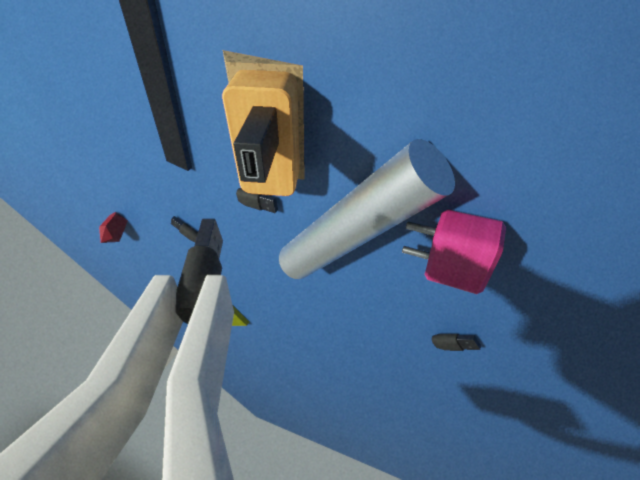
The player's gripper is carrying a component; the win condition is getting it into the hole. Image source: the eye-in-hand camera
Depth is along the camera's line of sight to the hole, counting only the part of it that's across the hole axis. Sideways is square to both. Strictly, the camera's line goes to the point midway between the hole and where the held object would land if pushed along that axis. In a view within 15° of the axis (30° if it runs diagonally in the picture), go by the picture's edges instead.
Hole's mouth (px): (249, 164)
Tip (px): (213, 229)
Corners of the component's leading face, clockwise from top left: (201, 218), (215, 218), (223, 240), (210, 240)
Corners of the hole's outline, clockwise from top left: (241, 150), (253, 151), (257, 177), (246, 176)
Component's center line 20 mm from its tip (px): (200, 280)
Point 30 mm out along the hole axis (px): (229, 212)
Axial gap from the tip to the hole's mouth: 38.1 mm
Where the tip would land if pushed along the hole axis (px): (241, 165)
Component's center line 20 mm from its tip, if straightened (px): (191, 277)
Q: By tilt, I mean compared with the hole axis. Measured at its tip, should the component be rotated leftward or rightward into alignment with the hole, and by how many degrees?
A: Rightward, 8°
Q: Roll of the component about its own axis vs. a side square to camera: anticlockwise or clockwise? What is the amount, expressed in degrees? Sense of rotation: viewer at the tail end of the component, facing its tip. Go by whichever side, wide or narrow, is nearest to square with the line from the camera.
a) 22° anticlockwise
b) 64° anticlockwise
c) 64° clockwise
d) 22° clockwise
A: a
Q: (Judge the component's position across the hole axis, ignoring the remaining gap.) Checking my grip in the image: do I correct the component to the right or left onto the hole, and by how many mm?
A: Right, 2.8 mm
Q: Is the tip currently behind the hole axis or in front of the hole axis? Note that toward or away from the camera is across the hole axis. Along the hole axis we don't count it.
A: Behind
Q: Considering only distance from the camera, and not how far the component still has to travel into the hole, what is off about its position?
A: It is too far from the camera
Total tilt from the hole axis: 8°
